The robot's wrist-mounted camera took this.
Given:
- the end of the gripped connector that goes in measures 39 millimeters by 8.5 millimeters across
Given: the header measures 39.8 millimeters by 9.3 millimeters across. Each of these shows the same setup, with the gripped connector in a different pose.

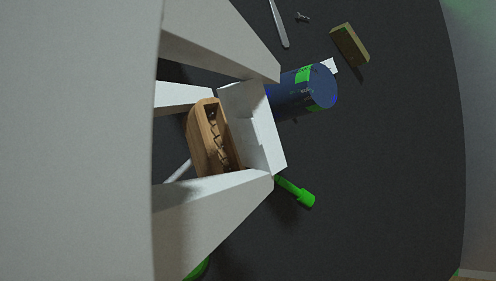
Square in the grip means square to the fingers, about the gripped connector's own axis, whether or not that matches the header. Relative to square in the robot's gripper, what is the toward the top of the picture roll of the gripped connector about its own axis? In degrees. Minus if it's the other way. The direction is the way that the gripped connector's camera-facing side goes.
-25

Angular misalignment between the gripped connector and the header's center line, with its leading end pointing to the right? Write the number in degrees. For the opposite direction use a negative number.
-5

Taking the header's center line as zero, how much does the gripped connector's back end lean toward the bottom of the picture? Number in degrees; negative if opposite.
18

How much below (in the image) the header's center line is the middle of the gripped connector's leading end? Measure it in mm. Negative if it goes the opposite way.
-4.4

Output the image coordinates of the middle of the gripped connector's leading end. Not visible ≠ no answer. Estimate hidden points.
(236, 125)

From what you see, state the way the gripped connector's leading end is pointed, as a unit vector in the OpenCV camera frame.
[-0.54, -0.07, 0.84]

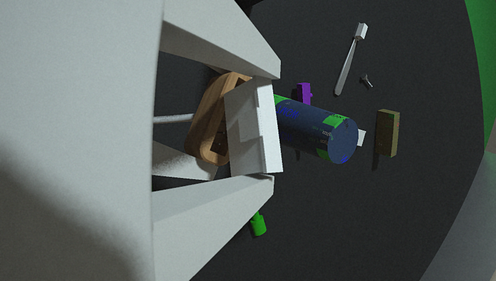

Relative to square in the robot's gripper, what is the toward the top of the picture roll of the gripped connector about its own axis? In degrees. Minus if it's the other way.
1

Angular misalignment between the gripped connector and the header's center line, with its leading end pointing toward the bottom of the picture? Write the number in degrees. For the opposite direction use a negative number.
16

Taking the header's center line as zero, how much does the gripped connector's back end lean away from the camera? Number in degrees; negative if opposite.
7

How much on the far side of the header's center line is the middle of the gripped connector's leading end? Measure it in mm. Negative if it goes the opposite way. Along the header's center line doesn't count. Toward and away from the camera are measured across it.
-2.7

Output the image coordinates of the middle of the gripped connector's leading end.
(234, 134)

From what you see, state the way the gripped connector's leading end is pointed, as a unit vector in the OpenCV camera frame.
[-0.63, 0.19, 0.75]

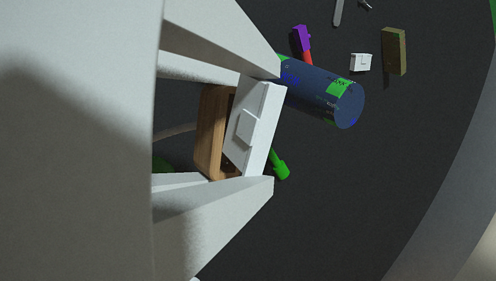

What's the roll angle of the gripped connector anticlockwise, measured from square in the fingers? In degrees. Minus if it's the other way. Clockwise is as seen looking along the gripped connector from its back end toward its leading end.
0

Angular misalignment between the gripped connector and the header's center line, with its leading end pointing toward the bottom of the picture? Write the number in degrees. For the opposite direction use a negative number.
-11

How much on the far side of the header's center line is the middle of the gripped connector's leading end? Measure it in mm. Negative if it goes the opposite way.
-3.2

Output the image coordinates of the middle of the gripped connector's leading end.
(238, 113)

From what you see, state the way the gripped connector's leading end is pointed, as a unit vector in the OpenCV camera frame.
[-0.48, -0.41, 0.77]

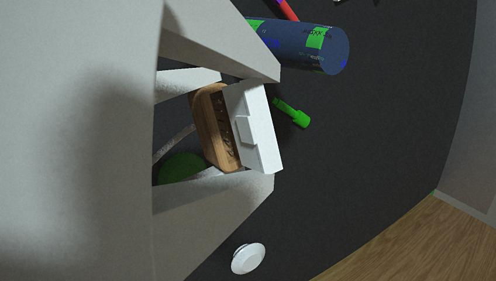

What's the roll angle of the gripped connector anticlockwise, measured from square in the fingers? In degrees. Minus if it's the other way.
20

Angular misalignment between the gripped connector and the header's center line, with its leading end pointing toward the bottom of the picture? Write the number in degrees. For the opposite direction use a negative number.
4

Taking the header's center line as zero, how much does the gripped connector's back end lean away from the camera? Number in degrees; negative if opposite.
-6

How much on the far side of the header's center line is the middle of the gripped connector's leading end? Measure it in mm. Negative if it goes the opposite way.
-1.4

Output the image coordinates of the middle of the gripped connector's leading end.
(239, 124)

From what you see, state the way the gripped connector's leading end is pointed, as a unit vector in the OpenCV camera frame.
[-0.43, -0.09, 0.90]

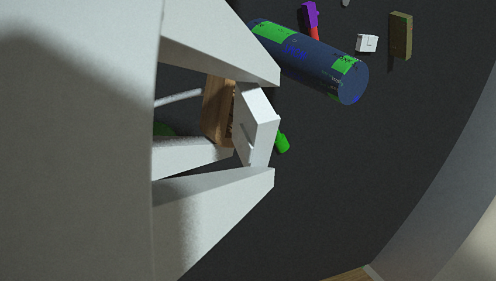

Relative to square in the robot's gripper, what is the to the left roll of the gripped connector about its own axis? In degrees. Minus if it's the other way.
24

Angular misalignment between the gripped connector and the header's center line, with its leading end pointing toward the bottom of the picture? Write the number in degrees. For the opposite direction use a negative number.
-29

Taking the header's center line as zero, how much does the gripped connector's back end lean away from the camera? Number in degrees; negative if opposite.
12

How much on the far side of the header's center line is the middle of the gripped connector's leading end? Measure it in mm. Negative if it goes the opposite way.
-4.8

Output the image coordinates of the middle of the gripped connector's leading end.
(241, 111)

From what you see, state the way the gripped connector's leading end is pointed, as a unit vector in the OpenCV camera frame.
[-0.37, -0.77, 0.52]

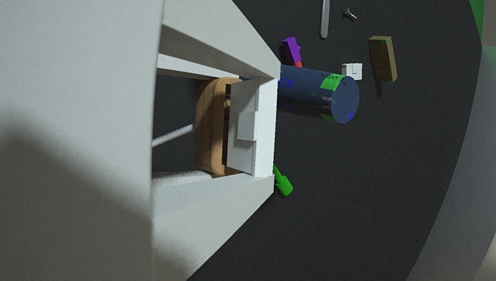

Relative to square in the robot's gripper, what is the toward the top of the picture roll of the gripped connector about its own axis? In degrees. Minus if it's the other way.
0

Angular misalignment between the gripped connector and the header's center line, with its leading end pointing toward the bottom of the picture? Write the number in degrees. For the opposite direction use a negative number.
0

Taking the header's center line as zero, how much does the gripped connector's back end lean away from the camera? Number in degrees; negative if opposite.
0

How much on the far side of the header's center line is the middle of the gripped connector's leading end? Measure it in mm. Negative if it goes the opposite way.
0.0

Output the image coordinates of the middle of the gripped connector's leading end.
(236, 125)

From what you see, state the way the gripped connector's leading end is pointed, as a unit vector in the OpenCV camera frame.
[-0.54, -0.07, 0.84]

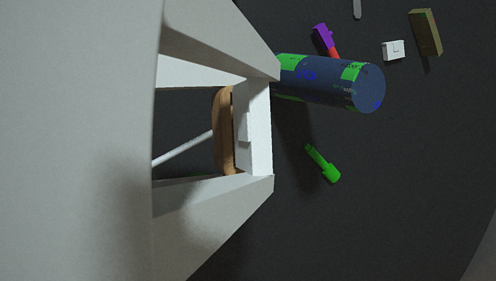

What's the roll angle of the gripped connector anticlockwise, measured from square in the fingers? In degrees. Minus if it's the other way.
6

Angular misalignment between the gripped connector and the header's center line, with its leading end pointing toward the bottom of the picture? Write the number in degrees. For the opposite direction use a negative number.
2

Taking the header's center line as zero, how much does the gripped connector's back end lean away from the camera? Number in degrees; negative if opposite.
0

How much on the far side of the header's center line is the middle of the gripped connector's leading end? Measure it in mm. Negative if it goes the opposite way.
-2.0

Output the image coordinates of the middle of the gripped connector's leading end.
(241, 126)

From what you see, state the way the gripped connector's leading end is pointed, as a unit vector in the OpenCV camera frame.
[-0.34, -0.06, 0.94]

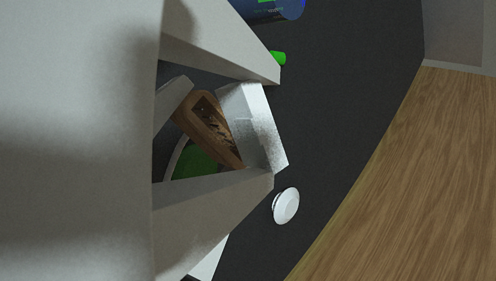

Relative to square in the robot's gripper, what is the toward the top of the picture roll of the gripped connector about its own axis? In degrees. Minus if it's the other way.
-28

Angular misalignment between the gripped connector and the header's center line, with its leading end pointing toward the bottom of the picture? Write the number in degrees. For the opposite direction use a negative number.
3

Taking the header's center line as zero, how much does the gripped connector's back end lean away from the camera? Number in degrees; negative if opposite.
-4

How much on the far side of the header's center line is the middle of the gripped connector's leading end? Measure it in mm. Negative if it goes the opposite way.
2.5

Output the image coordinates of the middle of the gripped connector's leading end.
(236, 125)

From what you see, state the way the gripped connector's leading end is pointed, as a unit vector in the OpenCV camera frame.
[-0.54, -0.07, 0.84]
